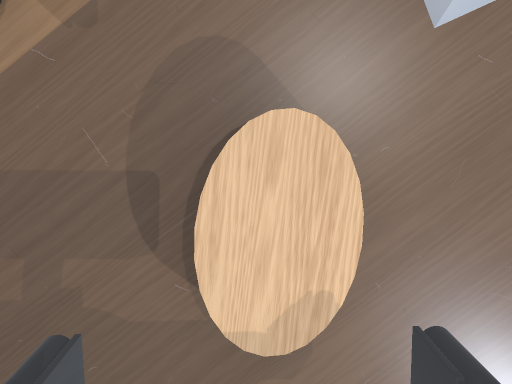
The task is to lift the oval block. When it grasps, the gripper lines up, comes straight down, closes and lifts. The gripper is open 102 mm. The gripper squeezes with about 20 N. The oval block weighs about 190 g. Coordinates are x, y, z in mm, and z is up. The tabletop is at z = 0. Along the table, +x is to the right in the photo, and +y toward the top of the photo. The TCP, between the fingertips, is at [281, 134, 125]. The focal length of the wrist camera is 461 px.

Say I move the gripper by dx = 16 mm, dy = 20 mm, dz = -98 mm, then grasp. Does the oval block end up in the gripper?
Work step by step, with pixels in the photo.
Open fingertips: [179, 232] and [376, 228]
Their height above the table: 27 mm
Way in: clear.
The fingers overlap it by 10 mm from their tips.
Width at the pads: 83 mm
Once gripped, the pads press on it head-on.
Weight: about 190 g
Center of mass: [276, 228], 1 mm horizontally from the middle of where it's gripped
The pads can hold that.
Answer: Yes

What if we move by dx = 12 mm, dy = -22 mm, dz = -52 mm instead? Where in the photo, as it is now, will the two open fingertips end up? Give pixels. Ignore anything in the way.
[156, 353] and [392, 347]

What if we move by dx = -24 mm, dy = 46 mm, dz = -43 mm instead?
[54, 198] and [316, 194]

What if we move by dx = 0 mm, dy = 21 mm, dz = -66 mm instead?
[133, 247] and [360, 243]
